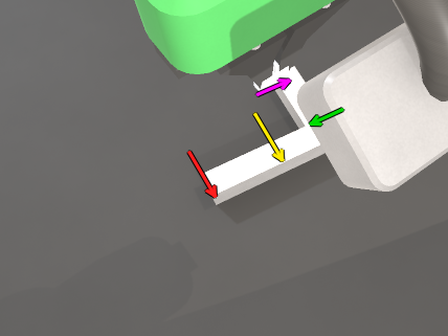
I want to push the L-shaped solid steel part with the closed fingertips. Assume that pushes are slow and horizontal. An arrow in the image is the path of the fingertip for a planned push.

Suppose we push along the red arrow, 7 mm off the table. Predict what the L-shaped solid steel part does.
It slides, and turns counterclockwise by about 15° (seen from above).
